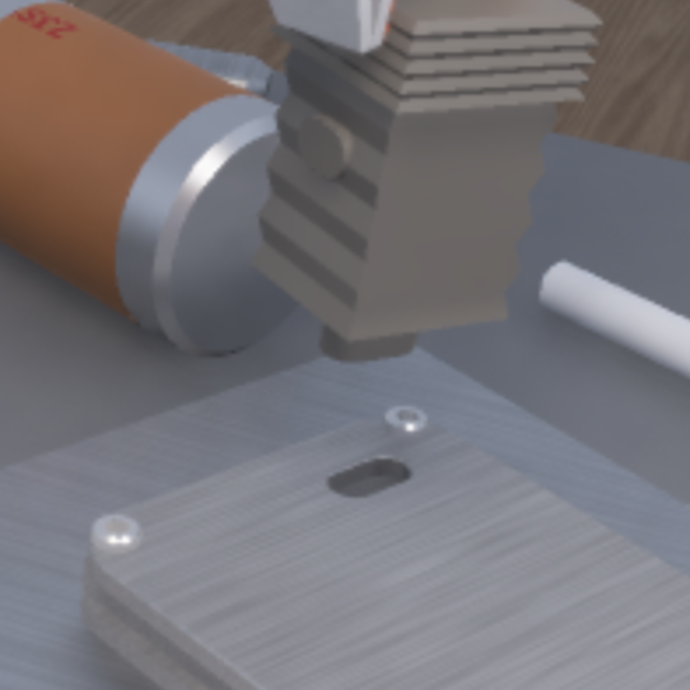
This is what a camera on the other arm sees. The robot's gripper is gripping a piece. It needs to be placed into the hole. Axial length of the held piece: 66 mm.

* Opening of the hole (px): (369, 476)
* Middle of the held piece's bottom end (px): (366, 348)
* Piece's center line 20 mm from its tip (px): (397, 198)
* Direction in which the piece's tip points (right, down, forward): [-0.14, 0.82, 0.55]
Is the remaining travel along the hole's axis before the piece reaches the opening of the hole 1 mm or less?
No
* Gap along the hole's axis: 29.5 mm
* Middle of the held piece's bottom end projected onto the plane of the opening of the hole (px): (335, 543)
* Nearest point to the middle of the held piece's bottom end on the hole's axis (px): (401, 287)
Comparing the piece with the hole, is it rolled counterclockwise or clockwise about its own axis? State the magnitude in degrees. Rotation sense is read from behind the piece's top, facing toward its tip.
Clockwise, 10 deg
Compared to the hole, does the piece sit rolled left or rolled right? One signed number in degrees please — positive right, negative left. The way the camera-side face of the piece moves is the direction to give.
-10
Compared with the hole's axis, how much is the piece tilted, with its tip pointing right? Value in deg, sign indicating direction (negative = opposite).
-2
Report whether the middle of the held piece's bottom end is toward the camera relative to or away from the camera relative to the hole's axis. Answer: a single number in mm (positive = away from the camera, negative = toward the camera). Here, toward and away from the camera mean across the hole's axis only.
-18.6
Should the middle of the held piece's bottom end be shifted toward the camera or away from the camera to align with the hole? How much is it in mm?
Away, 18.6 mm
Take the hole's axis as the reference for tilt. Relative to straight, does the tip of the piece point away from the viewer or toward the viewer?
toward
